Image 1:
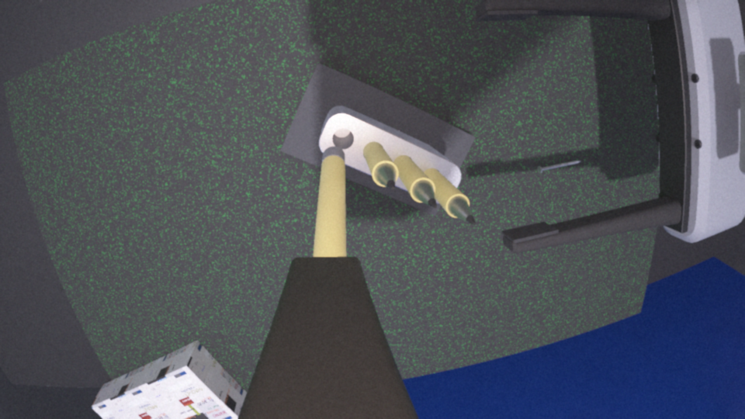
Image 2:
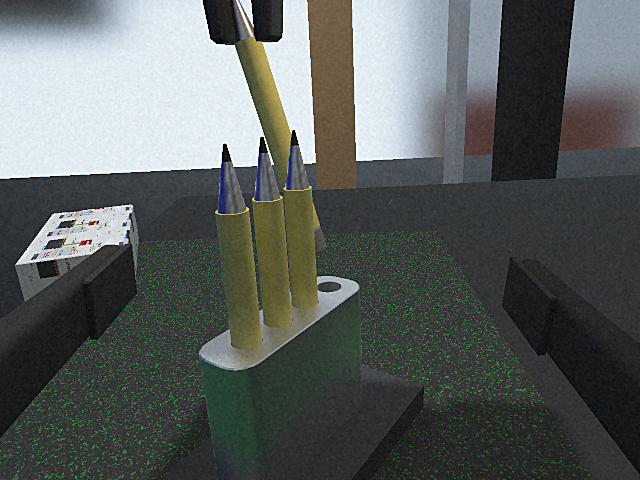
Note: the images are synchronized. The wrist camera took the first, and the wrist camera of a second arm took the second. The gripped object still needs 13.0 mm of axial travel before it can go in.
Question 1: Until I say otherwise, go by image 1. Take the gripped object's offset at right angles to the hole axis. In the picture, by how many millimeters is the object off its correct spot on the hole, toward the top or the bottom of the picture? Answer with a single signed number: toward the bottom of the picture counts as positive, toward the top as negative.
+5 mm
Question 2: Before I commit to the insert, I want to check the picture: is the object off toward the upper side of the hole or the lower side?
It's off toward the lower side in the picture.
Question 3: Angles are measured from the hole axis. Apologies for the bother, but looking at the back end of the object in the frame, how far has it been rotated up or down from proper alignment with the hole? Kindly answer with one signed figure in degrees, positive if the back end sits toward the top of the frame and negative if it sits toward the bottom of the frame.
-15°
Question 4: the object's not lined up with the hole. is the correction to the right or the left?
to the right
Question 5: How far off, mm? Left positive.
5 mm
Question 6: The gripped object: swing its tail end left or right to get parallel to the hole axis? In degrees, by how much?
right, 2°
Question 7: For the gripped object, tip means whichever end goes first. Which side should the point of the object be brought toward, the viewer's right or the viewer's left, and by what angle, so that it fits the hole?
The viewer's left, 2°
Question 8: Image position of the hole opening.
(343, 138)
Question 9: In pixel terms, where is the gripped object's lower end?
(333, 155)
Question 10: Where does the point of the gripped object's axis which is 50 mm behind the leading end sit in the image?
(331, 220)
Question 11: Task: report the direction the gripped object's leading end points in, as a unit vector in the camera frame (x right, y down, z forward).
[-0.07, -0.56, 0.83]
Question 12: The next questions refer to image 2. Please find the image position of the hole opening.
(328, 286)
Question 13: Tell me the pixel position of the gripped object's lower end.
(315, 252)
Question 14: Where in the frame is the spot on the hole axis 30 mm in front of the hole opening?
(325, 214)
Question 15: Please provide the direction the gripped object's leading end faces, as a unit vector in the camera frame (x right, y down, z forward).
[0.29, 0.92, 0.24]
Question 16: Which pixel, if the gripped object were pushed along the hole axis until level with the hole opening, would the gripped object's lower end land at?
(317, 281)
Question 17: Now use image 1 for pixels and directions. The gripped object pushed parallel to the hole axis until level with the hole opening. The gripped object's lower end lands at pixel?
(333, 150)
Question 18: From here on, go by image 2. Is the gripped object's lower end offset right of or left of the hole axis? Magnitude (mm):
left, 4 mm
